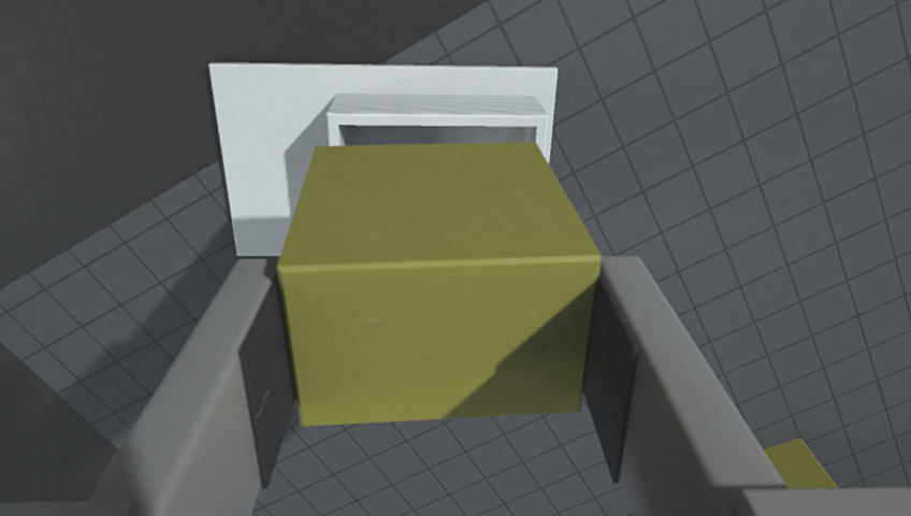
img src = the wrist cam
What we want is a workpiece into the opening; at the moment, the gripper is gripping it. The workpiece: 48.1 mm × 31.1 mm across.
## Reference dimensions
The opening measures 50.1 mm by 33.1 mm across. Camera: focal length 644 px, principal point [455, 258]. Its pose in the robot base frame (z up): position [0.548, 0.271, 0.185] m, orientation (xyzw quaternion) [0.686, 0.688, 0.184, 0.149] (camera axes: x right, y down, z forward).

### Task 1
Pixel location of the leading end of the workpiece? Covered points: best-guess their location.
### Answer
[427, 207]

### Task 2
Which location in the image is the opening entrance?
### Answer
[437, 187]

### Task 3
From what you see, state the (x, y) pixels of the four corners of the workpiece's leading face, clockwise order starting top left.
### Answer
[319, 148], [531, 143], [524, 260], [331, 267]

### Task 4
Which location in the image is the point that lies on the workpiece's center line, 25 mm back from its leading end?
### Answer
[433, 260]

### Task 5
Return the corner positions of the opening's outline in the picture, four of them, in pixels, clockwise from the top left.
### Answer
[338, 124], [537, 126], [527, 243], [345, 243]

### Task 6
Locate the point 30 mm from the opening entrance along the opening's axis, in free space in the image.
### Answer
[440, 235]

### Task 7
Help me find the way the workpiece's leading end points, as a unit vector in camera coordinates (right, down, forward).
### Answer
[-0.08, -0.48, 0.87]

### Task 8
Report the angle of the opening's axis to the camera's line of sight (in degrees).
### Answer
21

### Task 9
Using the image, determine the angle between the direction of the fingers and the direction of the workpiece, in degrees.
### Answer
4

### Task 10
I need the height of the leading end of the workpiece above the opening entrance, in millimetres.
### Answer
21.6

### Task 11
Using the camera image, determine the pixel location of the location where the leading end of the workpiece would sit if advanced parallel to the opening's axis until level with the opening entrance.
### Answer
[427, 175]

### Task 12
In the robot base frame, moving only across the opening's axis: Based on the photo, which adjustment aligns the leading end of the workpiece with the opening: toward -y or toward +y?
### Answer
+y

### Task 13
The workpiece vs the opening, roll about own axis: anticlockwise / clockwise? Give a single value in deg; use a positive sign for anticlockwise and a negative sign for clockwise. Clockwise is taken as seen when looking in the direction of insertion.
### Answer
1

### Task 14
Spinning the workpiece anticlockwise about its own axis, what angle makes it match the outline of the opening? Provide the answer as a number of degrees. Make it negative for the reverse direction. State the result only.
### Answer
-1

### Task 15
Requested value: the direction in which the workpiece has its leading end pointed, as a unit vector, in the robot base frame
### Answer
[-0.03, -0.04, -1.00]

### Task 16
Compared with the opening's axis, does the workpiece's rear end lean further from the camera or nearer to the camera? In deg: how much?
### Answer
2 degrees further

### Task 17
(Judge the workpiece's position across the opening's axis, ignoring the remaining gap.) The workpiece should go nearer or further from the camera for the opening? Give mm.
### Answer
Further, 3.4 mm.

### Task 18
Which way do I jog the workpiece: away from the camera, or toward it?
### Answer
away

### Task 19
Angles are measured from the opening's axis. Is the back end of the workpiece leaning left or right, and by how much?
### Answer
Right, 2°

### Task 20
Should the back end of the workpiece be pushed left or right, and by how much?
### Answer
Left, 2°

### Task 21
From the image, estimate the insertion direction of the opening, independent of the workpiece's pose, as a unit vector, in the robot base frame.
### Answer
[0.00, 0.00, -1.00]

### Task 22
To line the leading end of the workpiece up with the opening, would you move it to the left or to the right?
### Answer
Right

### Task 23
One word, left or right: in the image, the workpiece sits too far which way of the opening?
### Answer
left

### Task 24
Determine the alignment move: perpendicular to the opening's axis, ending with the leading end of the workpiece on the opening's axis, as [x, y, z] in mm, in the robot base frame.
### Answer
[3.3, 2.8, 0.0]
